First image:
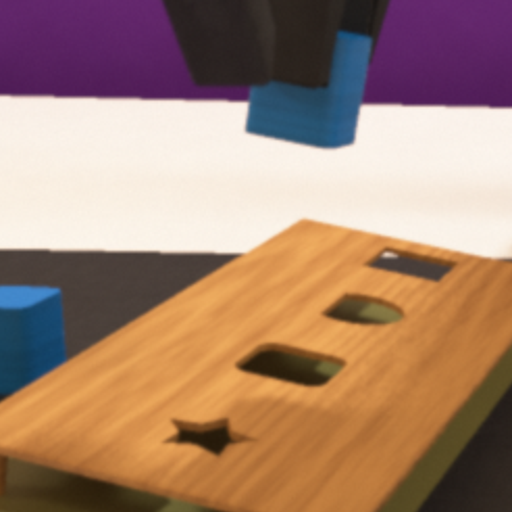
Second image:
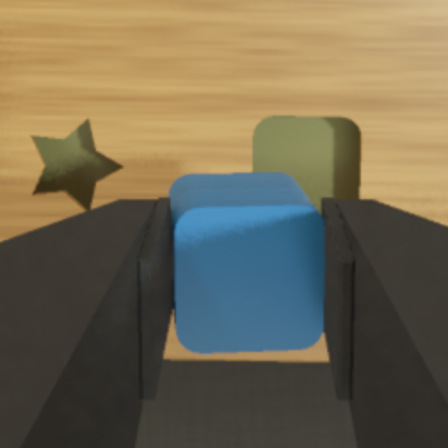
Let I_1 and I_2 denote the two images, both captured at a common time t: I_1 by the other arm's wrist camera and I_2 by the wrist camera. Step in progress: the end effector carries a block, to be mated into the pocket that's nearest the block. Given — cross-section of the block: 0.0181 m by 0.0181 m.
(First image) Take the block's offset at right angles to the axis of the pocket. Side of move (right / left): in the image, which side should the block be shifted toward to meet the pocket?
Right

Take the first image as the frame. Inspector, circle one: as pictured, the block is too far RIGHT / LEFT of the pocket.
Left

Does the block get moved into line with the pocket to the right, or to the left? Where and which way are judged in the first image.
right

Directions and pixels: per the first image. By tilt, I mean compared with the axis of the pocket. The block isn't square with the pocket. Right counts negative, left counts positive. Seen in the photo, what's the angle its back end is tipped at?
-2°

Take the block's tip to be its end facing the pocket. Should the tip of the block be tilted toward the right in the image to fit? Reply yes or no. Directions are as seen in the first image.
yes

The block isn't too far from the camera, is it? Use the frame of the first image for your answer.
No, it isn't.

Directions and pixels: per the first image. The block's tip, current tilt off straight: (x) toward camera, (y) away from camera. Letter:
x
